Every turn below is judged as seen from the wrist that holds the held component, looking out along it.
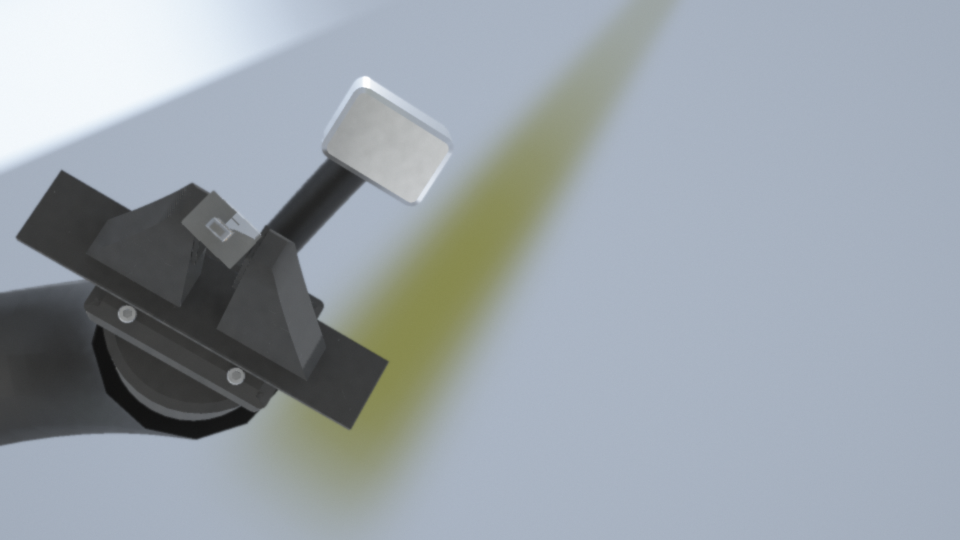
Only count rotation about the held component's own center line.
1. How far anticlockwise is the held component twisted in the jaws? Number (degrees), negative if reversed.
13.0
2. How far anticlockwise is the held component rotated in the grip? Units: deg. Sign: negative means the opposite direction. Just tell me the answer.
13.0
